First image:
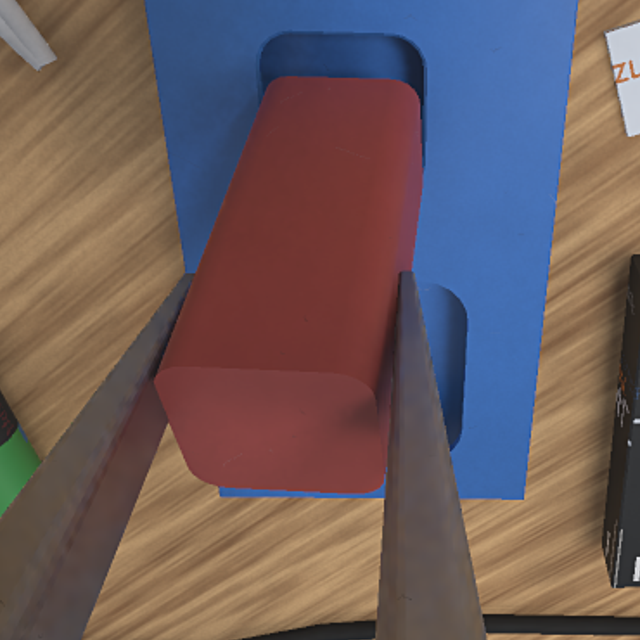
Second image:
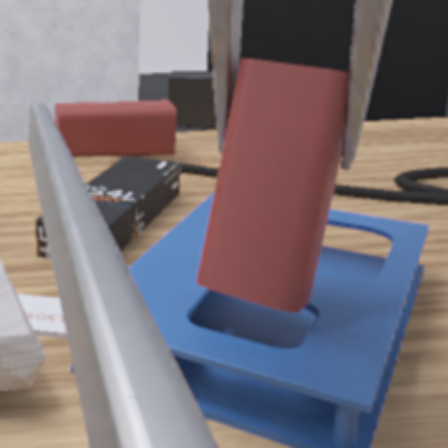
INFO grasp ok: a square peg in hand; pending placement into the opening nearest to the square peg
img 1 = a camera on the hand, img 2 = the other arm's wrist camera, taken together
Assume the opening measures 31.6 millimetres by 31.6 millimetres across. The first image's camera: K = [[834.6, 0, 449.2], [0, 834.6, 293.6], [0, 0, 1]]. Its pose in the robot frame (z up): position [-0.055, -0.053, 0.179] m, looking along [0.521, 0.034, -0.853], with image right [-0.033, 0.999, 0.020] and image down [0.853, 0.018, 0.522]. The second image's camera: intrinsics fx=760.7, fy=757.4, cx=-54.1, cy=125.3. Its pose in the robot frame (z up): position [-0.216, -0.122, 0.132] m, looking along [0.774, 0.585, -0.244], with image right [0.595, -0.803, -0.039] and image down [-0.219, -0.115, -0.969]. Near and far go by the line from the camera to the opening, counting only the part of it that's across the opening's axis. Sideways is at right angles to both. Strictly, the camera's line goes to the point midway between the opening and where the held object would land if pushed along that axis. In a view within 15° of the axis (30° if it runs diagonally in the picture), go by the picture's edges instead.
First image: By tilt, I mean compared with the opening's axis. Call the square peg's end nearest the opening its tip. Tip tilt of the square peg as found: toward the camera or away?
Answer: As found, the tip is tilted 15° toward the camera.
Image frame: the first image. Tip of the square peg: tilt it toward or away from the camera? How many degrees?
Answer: Away, 15°
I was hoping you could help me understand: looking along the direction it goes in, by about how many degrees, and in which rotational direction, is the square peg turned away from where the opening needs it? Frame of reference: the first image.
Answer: 2° counterclockwise
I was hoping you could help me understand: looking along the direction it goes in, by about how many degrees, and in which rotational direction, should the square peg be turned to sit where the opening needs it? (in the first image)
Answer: 2° clockwise
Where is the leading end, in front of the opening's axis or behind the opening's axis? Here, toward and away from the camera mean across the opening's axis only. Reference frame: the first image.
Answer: behind
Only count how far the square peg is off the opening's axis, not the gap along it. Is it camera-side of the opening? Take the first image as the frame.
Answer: No.
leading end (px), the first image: (347, 143)
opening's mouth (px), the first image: (343, 116)
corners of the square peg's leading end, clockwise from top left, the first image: (260, 75), (419, 79), (423, 203), (284, 199)
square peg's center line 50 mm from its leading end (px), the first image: (299, 337)
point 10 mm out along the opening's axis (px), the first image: (338, 134)
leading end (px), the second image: (253, 291)
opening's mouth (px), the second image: (252, 313)
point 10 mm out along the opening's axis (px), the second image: (254, 282)
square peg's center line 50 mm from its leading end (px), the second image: (287, 129)
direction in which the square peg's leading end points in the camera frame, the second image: [-0.17, 0.98, 0.08]
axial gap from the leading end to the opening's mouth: 0.006 m
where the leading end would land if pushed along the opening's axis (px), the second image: (252, 307)
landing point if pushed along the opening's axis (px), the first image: (349, 133)
